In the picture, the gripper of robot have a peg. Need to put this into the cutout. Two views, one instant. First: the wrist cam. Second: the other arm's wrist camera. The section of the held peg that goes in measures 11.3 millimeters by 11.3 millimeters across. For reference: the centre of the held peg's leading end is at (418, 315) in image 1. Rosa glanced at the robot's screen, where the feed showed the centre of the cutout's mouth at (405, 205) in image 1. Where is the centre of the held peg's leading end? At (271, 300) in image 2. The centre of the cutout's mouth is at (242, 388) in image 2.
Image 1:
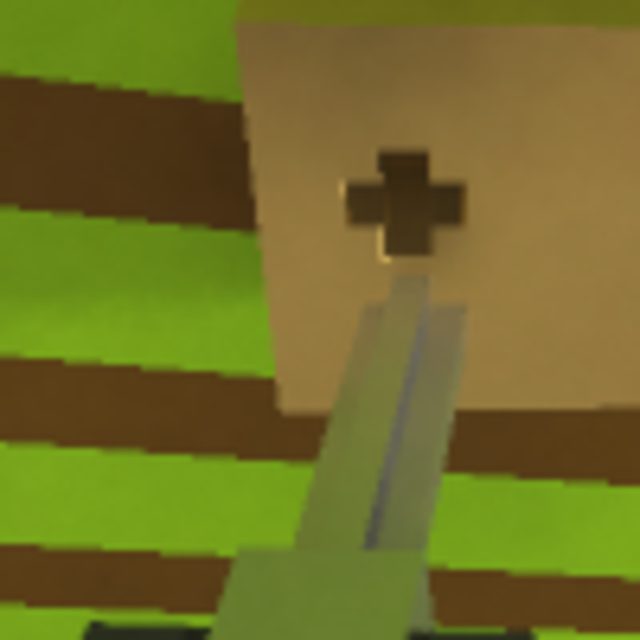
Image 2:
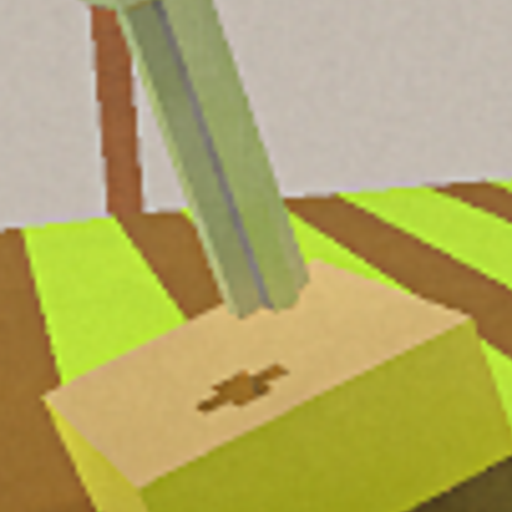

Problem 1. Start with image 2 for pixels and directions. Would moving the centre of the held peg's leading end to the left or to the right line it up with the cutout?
Left
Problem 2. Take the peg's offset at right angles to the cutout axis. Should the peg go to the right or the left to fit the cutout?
It should go to the left.
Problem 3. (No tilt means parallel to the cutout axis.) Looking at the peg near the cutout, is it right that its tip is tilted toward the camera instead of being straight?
No
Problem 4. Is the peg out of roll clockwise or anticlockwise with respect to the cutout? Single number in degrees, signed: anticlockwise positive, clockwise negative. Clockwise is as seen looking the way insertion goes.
4
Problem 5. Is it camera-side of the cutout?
No.
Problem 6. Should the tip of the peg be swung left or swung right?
It should be swung right.
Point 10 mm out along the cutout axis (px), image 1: (404, 253)
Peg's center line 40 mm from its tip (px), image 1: (356, 564)
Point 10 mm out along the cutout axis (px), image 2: (214, 322)
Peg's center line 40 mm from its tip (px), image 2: (172, 27)
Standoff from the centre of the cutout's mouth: 8.8 mm
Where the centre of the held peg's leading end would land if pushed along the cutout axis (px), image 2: (294, 358)
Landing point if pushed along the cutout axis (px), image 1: (419, 272)
